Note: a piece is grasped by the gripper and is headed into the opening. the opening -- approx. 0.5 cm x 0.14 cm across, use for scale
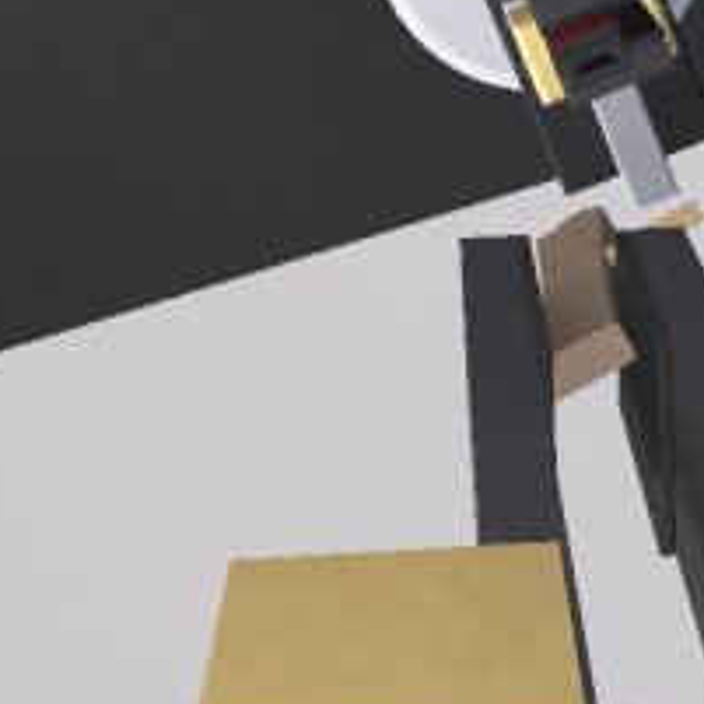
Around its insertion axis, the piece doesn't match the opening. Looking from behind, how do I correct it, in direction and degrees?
Clockwise by 8°
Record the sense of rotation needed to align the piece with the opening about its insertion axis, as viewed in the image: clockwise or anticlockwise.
clockwise
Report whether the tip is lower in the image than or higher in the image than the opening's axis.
lower
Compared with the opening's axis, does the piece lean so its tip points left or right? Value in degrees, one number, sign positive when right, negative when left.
3
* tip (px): [574, 220]
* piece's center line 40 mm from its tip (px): [584, 357]
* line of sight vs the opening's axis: 11°
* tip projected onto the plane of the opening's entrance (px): [542, 106]
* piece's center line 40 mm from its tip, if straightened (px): [613, 361]
